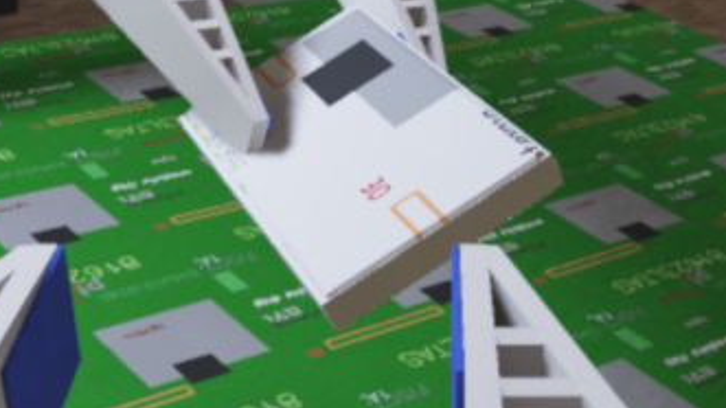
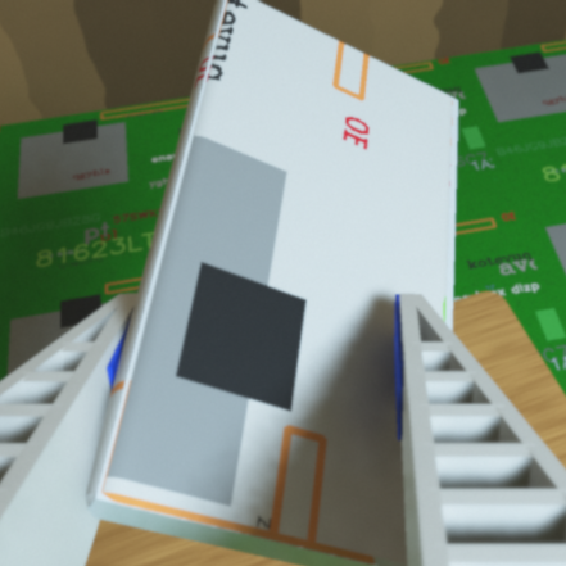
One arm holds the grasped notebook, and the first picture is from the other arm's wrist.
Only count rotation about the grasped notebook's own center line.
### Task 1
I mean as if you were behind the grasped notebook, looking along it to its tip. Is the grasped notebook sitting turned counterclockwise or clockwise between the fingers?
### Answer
clockwise

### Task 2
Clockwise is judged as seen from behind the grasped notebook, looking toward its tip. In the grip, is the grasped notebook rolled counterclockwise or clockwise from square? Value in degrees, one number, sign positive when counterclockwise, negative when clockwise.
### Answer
-28

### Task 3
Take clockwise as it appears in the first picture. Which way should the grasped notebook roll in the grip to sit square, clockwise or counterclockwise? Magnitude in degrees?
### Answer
clockwise, 28 degrees
